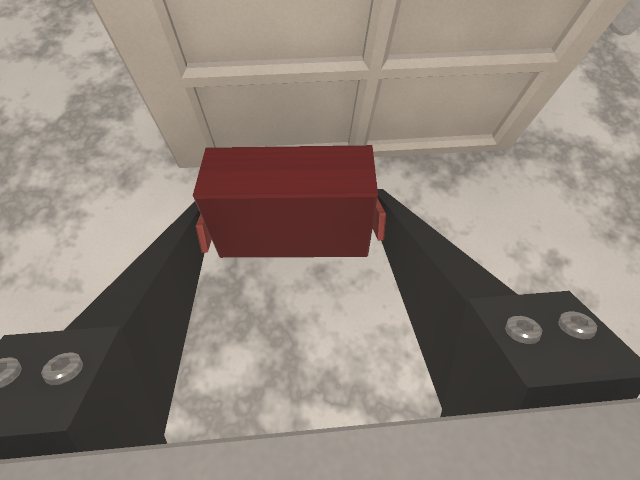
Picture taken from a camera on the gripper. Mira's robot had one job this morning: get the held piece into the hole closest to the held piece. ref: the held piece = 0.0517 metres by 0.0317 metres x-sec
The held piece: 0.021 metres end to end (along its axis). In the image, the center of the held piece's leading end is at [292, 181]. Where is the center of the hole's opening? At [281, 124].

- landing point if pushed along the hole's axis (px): [288, 122]

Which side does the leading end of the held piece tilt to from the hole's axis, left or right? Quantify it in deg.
right, 6°

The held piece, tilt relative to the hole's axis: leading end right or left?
right
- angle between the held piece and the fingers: 24°
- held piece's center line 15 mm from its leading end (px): [290, 214]
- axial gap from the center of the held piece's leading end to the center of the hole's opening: 25.7 mm

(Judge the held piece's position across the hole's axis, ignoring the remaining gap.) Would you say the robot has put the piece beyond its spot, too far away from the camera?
No

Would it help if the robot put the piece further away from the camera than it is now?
Yes
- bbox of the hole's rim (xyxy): [193, 84, 360, 157]

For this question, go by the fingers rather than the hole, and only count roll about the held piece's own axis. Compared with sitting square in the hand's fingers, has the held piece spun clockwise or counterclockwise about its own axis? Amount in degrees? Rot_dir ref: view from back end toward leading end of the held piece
counterclockwise, 2°
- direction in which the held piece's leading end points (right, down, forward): [0.01, -0.81, 0.58]

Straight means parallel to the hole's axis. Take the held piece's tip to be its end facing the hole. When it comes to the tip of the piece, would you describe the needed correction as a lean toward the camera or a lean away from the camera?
Toward

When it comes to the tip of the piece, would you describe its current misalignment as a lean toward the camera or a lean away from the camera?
Away

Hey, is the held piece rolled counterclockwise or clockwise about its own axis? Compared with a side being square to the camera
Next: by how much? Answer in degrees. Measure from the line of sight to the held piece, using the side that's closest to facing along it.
counterclockwise, 7°

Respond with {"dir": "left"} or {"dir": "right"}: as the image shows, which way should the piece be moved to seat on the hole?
{"dir": "left"}

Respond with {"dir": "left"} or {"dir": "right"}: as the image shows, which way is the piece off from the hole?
{"dir": "right"}

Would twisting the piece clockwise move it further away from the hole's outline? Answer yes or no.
No

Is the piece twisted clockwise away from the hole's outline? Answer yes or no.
No
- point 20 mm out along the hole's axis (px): [283, 169]
